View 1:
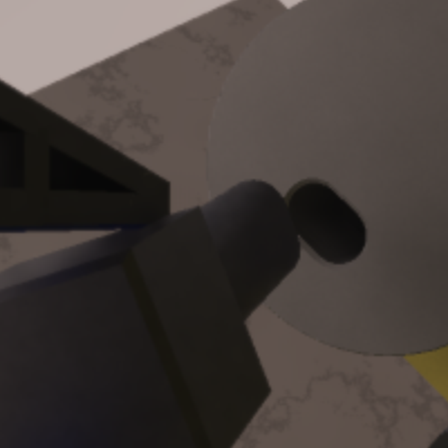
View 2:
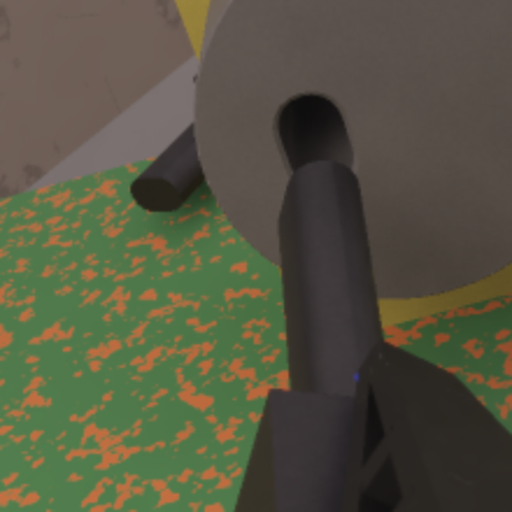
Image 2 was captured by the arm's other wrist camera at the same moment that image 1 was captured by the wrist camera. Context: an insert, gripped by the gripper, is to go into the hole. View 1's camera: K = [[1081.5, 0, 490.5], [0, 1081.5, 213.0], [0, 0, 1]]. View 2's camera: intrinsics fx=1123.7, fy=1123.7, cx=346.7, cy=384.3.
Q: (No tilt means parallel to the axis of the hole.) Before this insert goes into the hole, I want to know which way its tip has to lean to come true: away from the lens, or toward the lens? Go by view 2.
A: Away from the lens
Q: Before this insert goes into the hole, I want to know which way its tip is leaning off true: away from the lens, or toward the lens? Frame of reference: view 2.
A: Toward the lens
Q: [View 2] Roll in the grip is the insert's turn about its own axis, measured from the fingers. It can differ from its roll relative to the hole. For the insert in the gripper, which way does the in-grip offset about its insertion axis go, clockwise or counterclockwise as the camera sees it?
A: counterclockwise
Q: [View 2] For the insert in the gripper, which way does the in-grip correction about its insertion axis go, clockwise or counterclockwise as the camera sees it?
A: clockwise
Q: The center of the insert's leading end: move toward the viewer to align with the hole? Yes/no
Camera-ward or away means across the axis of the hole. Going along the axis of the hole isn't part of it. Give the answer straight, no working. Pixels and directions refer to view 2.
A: No
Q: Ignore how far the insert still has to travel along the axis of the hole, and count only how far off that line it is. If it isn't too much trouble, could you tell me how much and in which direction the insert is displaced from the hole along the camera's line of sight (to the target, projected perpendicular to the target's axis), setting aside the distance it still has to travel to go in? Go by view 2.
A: 1.7 mm toward the camera
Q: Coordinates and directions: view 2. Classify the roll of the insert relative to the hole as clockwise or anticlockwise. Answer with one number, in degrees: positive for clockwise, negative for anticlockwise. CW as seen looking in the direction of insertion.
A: +30
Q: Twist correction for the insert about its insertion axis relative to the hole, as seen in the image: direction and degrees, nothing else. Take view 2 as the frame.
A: counterclockwise 30°
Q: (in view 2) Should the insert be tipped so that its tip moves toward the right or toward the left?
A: Its tip should move toward the right.
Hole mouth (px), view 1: (325, 224)
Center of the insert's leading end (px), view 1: (261, 230)
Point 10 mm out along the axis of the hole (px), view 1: (303, 229)
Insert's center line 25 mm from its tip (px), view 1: (207, 275)
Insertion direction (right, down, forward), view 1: [0.21, -0.08, 0.98]
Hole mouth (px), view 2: (316, 144)
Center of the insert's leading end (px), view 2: (318, 207)
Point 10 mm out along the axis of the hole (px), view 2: (318, 172)
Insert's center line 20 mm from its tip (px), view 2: (329, 304)
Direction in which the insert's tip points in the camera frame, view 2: [-0.09, -0.73, 0.68]
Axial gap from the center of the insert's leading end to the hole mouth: 24.3 mm
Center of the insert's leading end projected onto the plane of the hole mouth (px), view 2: (314, 134)
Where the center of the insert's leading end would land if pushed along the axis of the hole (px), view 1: (319, 216)
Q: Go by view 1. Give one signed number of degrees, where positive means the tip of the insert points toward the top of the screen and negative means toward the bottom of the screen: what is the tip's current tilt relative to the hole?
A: 10
